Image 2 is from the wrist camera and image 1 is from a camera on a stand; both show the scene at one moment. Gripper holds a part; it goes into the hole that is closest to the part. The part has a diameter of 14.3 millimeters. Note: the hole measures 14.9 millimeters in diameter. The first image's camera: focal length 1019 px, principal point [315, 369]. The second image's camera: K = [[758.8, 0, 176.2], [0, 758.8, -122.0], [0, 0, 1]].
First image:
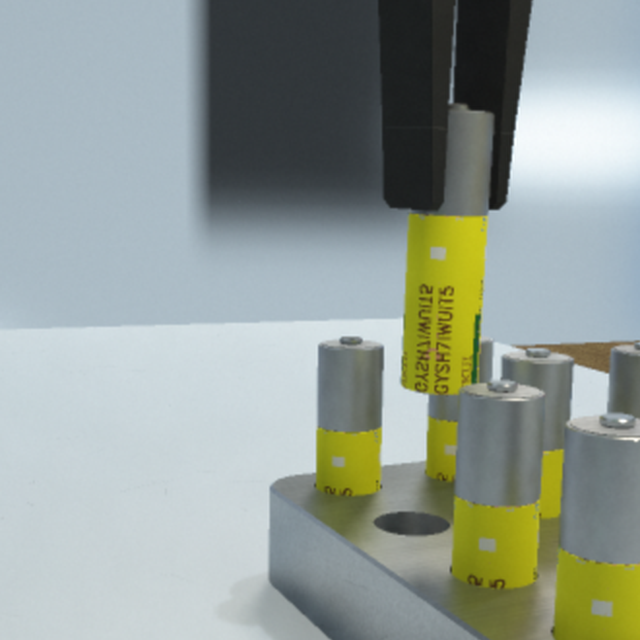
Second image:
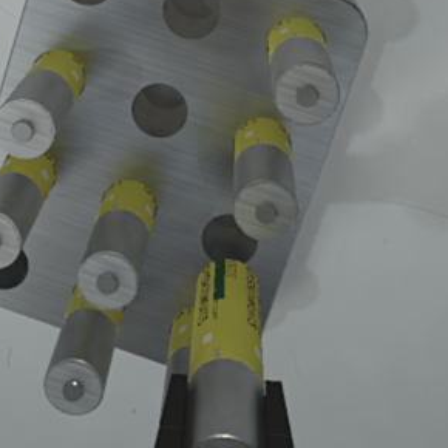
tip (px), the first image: [438, 387]
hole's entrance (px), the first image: [411, 523]
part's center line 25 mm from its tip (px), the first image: [446, 253]
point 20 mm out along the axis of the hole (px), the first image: [414, 423]
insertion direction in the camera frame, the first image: [-0.01, 0.99, 0.17]
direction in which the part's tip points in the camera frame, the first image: [-0.03, 0.98, 0.20]
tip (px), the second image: [227, 288]
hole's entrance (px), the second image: [229, 240]
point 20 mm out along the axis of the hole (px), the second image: [228, 289]
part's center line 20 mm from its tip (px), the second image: [226, 349]
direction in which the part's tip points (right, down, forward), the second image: [0.08, -0.08, 0.99]
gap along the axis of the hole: 2.79 cm
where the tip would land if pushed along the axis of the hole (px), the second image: [230, 219]
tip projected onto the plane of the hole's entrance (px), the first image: [433, 531]

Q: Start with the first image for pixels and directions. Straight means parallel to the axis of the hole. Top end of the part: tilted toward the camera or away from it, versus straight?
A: Toward

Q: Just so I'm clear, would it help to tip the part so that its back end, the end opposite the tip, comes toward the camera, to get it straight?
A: No

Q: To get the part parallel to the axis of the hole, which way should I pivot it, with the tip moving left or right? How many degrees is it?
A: right, 1 degree

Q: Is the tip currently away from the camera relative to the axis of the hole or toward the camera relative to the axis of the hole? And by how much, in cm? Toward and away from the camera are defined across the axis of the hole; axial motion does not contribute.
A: toward, 0.40 cm

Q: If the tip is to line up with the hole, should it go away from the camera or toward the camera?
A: away
